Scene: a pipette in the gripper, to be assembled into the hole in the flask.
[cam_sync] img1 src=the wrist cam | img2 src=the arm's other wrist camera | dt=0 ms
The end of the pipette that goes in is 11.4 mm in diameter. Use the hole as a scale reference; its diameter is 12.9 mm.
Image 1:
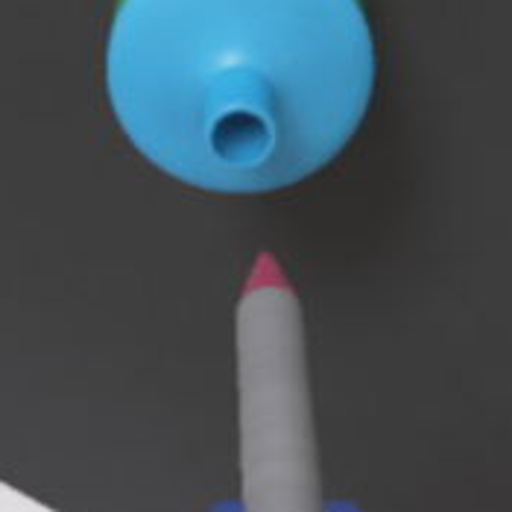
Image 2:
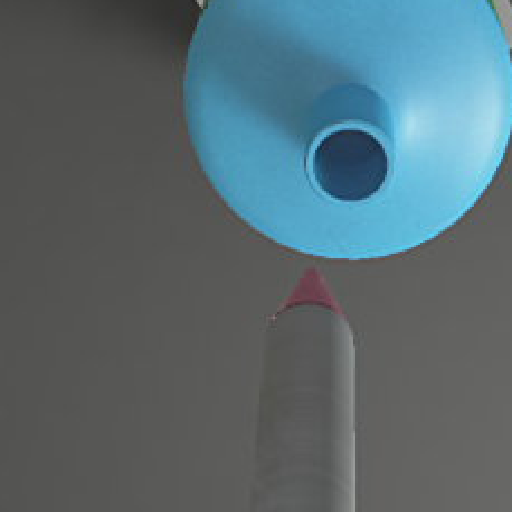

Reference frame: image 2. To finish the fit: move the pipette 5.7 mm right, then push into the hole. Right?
Not yet. Swing the pipette's rear end 2.2 degrees towards the camera, pivoting on its tip. Then make that move, and guide it straight in.
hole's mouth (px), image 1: (240,138)
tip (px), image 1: (265,257)
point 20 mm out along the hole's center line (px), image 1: (240,188)
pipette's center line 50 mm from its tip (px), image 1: (278,436)
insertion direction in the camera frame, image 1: [0.01, -0.71, 0.70]
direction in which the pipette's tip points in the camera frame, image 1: [-0.02, -0.69, 0.72]
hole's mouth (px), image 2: (350,165)
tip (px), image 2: (311,275)
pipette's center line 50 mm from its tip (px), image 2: (303,499)
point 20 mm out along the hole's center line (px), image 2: (350,216)
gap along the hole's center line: 38.9 mm
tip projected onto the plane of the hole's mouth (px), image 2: (316,167)
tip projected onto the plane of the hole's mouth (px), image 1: (261,151)
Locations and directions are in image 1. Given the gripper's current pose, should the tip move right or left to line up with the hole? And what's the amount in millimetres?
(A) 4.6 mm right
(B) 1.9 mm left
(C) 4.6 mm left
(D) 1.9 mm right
C
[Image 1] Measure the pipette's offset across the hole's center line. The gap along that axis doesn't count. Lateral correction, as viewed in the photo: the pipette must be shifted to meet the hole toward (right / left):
Left
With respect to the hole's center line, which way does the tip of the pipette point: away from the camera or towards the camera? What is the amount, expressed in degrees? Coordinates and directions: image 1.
away, 1.7 degrees
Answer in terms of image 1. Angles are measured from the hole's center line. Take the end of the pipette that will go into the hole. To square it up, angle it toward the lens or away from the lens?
Toward the lens
